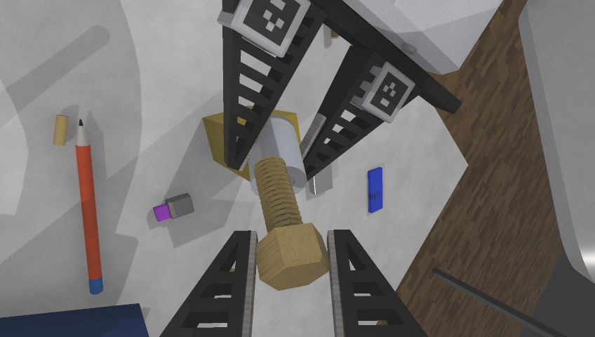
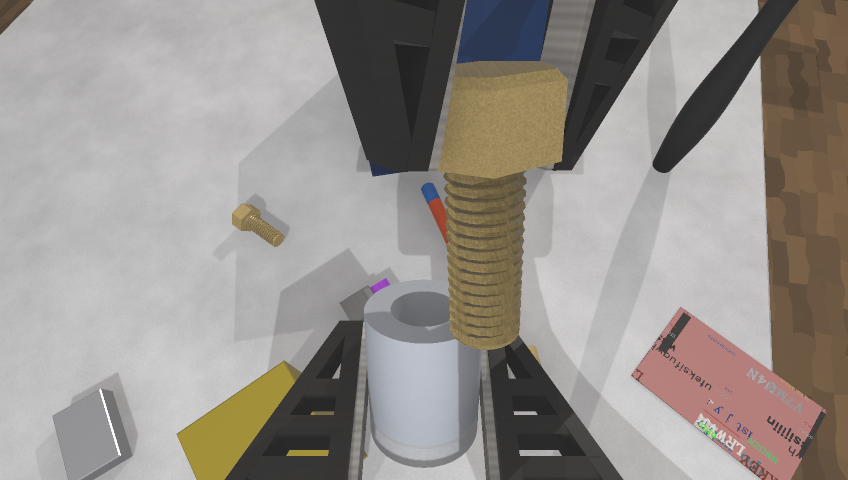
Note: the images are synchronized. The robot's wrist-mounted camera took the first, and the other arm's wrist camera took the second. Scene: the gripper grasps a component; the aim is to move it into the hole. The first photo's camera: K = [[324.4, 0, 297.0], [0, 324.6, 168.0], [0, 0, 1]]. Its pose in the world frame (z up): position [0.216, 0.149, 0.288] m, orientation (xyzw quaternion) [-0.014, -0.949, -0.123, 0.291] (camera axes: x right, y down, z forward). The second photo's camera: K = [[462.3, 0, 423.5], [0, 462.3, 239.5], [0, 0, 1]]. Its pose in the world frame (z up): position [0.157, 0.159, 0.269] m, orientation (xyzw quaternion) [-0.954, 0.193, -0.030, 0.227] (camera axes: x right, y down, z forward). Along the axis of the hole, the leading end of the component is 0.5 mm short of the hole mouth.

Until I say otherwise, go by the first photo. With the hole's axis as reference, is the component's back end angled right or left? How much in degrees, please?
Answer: 5° right

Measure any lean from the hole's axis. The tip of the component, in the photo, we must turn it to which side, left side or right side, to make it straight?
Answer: right

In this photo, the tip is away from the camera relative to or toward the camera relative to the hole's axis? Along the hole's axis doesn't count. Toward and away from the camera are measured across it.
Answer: toward

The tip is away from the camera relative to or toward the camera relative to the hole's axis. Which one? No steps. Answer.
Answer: toward

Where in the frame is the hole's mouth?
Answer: (279, 183)

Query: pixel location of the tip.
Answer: (269, 166)

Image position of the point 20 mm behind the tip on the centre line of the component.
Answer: (284, 223)

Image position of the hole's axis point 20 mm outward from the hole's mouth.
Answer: (288, 239)

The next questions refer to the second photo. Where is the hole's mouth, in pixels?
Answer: (424, 307)

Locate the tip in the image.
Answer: (484, 328)

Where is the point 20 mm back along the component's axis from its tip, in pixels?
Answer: (484, 196)

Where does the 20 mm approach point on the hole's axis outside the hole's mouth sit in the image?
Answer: (424, 182)

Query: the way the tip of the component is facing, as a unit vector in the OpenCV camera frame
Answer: [0.06, 0.90, 0.44]

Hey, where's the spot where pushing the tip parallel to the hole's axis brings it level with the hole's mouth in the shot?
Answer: (484, 331)

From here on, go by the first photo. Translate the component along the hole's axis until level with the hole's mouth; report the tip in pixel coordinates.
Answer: (269, 164)

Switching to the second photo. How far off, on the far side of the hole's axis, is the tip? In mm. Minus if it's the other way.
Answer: -6

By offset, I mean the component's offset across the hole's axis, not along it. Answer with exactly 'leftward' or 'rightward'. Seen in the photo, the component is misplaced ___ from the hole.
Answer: rightward

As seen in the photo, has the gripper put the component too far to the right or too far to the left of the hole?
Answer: It has put it too far to the right.
